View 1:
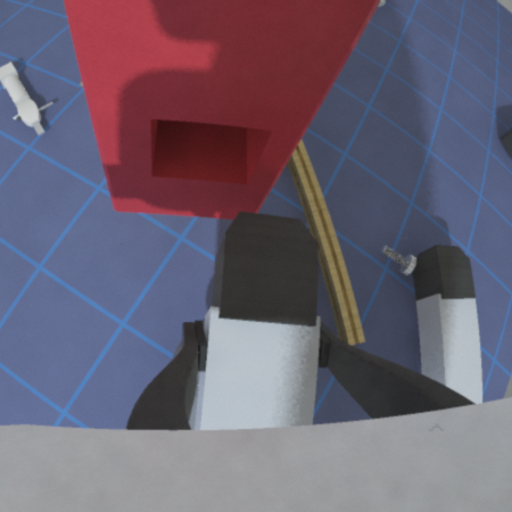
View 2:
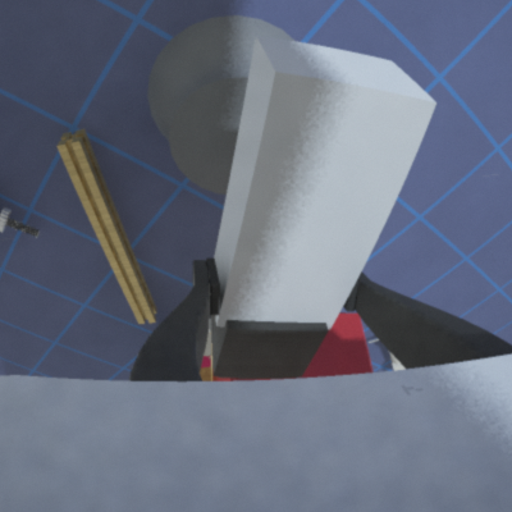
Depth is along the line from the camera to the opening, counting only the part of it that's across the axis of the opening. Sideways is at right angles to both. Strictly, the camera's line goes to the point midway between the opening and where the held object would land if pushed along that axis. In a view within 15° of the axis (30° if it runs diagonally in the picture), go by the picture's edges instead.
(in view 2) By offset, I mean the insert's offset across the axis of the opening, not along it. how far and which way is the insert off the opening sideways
26.3 mm left
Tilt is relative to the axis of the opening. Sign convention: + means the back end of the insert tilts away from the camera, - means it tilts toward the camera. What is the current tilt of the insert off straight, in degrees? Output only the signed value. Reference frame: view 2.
+3
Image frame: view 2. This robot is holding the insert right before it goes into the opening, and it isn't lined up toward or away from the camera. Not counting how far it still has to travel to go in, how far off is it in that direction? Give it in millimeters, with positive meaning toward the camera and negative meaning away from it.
-4.8 mm
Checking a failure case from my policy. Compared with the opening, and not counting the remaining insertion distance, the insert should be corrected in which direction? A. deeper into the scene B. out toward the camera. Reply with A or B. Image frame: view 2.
B
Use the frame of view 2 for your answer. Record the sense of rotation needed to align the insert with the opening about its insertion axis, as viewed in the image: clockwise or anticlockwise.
clockwise
